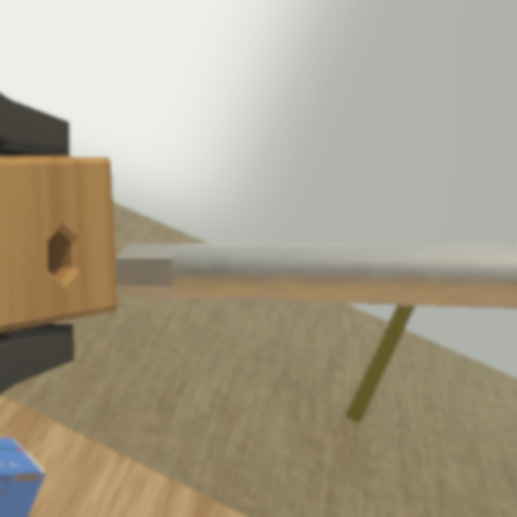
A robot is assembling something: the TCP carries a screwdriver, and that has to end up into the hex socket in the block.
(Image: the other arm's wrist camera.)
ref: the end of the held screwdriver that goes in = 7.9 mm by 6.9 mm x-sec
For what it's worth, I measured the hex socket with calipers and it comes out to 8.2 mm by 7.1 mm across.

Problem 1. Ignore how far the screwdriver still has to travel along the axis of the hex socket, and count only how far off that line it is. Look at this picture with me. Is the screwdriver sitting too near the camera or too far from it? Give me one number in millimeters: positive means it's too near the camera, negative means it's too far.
+1.0 mm
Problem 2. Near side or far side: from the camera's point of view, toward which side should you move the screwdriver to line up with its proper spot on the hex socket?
Far side
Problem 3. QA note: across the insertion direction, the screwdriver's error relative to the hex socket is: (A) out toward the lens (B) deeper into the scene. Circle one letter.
A
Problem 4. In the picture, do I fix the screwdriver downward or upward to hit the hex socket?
Fix it upward in the picture.
